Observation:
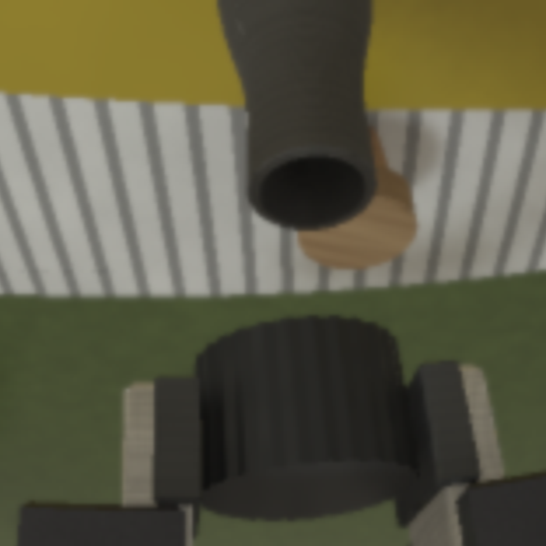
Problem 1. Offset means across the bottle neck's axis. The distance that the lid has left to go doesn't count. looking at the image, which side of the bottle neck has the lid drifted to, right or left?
left
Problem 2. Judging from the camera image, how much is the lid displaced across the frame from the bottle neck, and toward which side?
3.9 mm toward the left
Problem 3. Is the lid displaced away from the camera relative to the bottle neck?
No
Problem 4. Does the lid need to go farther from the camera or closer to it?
Farther from the camera, by 2.6 mm.
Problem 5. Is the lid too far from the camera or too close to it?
Too close to the camera, by 2.6 mm.
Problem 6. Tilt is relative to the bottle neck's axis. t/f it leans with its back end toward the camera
false
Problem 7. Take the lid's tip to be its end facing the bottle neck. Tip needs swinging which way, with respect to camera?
Away from the camera.
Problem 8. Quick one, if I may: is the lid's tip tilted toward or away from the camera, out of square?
Toward
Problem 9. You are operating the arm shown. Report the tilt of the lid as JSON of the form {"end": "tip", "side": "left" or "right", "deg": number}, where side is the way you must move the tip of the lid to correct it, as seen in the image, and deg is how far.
{"end": "tip", "side": "right", "deg": 3}
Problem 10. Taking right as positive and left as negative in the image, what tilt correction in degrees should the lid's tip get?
3°
